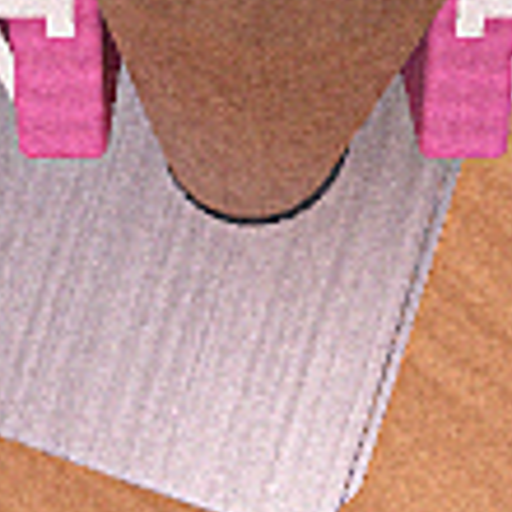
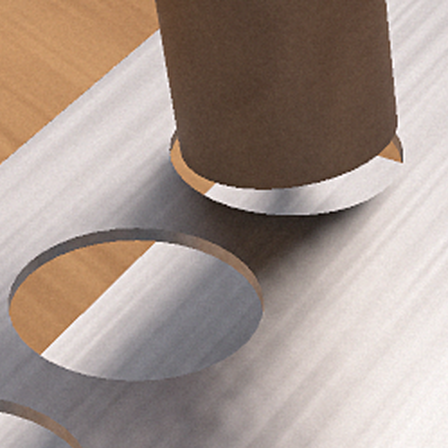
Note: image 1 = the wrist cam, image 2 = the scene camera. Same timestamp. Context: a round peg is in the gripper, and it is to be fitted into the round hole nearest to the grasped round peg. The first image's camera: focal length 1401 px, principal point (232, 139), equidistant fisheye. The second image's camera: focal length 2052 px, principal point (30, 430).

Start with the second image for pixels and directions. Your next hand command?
Swing the round peg's tail end 10 degrees right and 3 degrees to the near side, pivoting on its leading end. Then slide it straight in.
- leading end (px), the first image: (250, 126)
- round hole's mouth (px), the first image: (254, 129)
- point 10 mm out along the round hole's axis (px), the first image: (241, 117)
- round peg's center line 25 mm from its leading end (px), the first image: (253, 96)
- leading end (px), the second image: (287, 132)
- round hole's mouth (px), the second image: (285, 149)
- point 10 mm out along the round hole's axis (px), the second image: (290, 68)
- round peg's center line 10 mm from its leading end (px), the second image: (276, 49)
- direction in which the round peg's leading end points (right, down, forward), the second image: [0.19, 0.79, 0.58]
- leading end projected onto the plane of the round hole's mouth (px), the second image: (286, 149)
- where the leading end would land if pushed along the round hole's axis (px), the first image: (253, 129)
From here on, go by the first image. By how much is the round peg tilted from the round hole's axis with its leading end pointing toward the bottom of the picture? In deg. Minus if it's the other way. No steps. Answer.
-1
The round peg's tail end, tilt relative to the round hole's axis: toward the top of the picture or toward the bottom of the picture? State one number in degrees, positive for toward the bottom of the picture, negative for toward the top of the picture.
1
